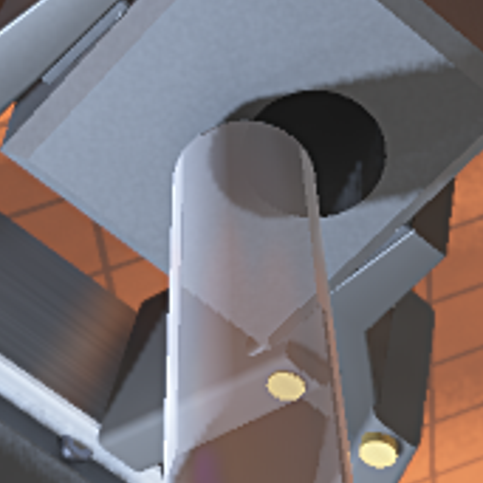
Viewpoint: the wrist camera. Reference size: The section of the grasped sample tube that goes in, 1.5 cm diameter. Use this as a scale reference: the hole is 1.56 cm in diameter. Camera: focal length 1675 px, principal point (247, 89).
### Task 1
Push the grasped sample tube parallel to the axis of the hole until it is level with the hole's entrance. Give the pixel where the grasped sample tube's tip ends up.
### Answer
(244, 164)
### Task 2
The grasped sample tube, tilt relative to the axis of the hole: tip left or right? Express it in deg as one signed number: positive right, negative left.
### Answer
-2
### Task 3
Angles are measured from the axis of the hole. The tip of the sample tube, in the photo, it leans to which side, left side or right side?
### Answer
left
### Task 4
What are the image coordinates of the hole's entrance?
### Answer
(313, 155)
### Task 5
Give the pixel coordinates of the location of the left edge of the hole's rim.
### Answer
(241, 155)
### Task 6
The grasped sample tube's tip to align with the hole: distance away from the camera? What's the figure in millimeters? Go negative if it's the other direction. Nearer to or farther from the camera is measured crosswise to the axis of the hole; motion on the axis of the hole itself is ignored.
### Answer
-1
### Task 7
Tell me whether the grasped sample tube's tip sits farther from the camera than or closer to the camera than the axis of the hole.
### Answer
Farther
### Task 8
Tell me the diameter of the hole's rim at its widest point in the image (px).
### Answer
144
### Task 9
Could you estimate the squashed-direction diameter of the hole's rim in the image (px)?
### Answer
127
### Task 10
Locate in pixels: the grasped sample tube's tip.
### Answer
(243, 179)
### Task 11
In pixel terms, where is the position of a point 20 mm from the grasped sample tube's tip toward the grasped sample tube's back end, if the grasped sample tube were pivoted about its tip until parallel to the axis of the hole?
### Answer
(240, 279)
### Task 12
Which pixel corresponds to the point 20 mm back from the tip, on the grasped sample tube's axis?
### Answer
(248, 279)
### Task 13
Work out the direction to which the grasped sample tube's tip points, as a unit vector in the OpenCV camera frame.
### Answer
[-0.02, -0.43, 0.90]
